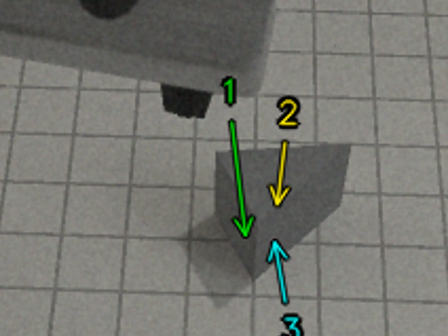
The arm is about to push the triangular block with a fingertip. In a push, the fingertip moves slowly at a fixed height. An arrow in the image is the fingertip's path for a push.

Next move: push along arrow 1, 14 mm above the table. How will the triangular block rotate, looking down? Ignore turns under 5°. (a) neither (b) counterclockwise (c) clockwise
b

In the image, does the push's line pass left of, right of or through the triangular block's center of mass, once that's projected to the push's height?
Left of it

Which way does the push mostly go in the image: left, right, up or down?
down

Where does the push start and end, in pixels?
From (231, 121) to (245, 235)
